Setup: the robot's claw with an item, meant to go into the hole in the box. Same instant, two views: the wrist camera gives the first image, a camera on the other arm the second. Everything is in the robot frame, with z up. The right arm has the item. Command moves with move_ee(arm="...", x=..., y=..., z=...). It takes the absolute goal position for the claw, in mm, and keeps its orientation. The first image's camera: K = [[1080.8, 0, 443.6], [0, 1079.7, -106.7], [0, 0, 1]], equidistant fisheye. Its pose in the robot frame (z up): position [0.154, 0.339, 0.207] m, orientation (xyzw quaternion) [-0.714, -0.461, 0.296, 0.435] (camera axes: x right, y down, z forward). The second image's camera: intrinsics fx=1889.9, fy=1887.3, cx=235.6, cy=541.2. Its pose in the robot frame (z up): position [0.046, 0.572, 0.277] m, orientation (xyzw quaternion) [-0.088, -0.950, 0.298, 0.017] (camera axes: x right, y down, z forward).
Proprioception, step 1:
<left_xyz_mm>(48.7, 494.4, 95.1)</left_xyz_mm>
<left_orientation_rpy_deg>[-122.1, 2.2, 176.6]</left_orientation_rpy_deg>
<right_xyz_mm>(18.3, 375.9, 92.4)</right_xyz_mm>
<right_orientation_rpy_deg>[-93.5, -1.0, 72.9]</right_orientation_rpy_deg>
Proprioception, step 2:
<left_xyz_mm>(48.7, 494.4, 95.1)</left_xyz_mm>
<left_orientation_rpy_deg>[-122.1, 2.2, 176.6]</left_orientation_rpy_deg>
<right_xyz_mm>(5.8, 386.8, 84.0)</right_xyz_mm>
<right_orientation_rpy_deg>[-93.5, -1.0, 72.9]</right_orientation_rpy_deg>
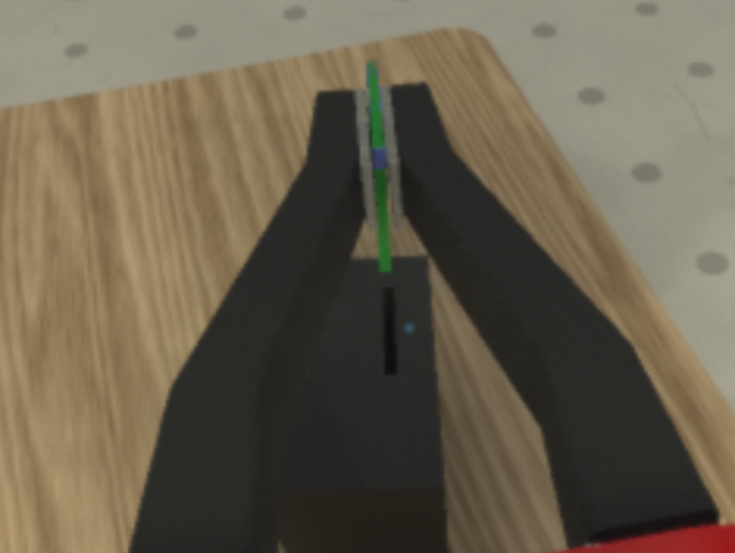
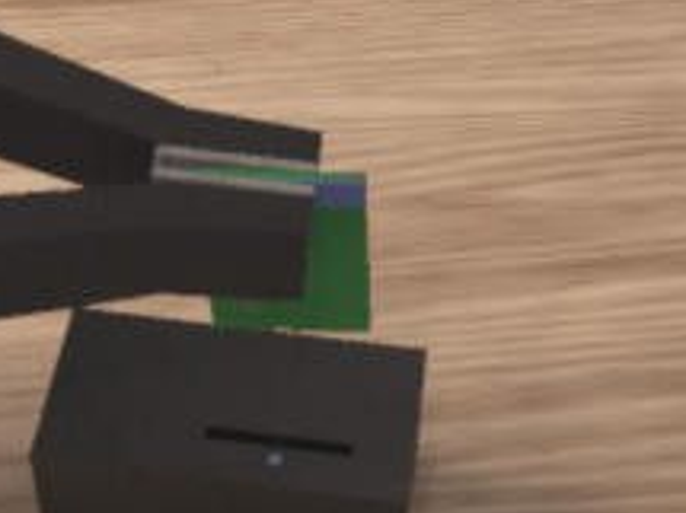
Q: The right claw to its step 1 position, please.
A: move_ee(arm="right", x=18.3, y=375.9, z=92.4)
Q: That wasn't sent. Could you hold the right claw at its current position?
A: move_ee(arm="right", x=5.8, y=386.8, z=84.0)
